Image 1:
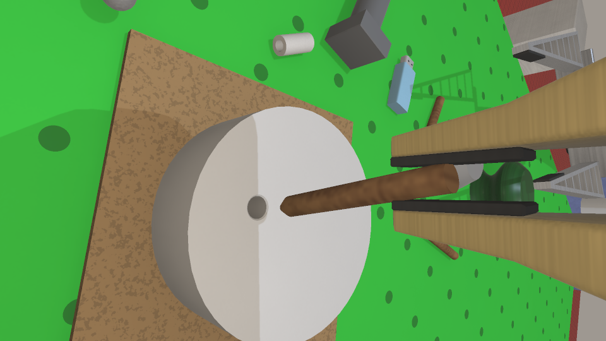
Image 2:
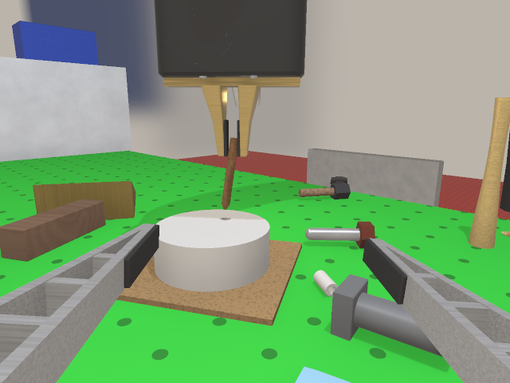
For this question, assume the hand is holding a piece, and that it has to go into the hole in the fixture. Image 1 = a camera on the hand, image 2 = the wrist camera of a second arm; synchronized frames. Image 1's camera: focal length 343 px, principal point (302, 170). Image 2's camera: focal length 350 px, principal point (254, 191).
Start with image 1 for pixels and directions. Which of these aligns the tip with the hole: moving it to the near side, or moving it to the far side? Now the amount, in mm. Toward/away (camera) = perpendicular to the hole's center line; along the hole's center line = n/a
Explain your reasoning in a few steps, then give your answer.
Image 1: tip at (282, 207), hole at (258, 207)
Image 2: tip at (224, 208), hole at (225, 218)
Let g be the gap along the axis, d the offset away from image 1's camera, and s the offset downward in image 1
s ≈ -0.4 mm
In image 1 it looks 7.8 mm out along the axis: 0.57 g + 0.82 d = 7.8
In image 2 it looks 7.3 mm out along the axis: 0.95 g - 0.29 d + 0.09 s = 7.3
Solving: g = 8.8 mm, d = 3.4 mm
Final answer: 3.4 mm to the near side

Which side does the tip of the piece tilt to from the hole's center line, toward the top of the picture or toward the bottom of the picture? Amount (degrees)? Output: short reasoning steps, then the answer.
Tip at (282, 207)
50 mm back along its center line: (428, 181)
If it were straight, that would be at (432, 216)
The difference has a component of 34.8 px toward the top of the picture
At about 4.74 px/mm, that's 34.8 / 4.74 = 7.3 mm
Its tail end leans asin(7.3 / 50) = 8° that way, so its tip points toward the bottom of the picture
Final answer: 8° down
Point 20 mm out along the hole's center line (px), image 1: (298, 209)
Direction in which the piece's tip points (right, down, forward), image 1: [-0.66, 0.19, 0.72]
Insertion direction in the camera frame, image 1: [-0.67, 0.04, 0.74]
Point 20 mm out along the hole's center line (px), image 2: (225, 193)
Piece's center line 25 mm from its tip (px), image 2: (229, 177)
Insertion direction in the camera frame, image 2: [0.00, 0.97, 0.23]
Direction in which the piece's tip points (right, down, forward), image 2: [-0.15, 0.96, 0.24]
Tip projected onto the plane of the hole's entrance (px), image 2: (225, 219)
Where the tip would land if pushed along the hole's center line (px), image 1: (266, 206)

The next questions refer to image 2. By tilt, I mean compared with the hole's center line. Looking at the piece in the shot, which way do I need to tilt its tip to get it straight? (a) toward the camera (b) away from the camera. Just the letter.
a

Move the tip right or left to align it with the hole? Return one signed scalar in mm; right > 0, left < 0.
0.6

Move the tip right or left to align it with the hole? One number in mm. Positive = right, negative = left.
0.6
